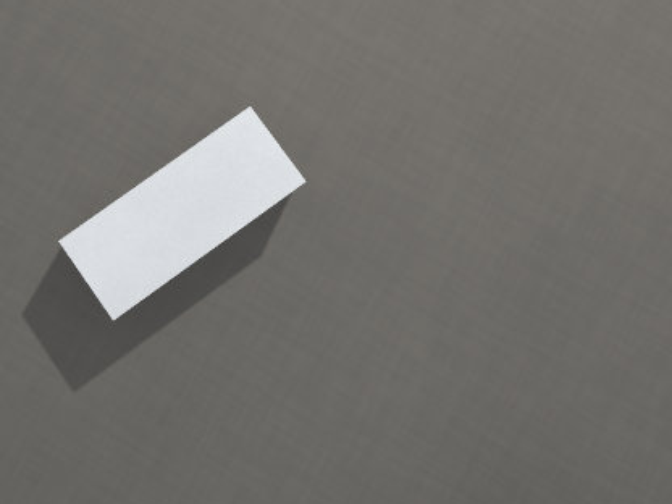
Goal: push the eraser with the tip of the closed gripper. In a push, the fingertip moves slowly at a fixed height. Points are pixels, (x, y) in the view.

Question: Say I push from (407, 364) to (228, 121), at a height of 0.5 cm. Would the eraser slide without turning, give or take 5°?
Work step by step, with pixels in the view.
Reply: In the view, it goes mostly up.
The center of mass is at (181, 212).
The push's line passes right of the center of mass.
Pushing up, right of the center of mass, turns it counterclockwise.
Answer: No
